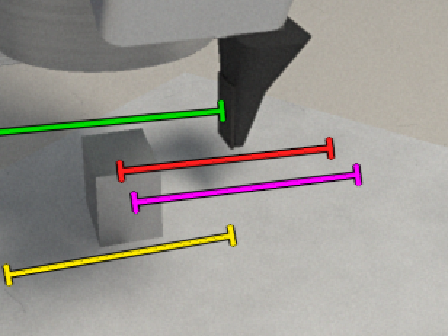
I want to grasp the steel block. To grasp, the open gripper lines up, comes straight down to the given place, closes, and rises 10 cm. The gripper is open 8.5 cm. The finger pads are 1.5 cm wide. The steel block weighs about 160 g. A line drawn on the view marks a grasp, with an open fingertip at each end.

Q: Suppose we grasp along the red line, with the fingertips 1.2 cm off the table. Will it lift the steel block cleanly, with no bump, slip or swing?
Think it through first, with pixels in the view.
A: Open fingertips: (120, 171) and (330, 148)
Way in: a finger hits the steel block at (117, 131).
Answer: No
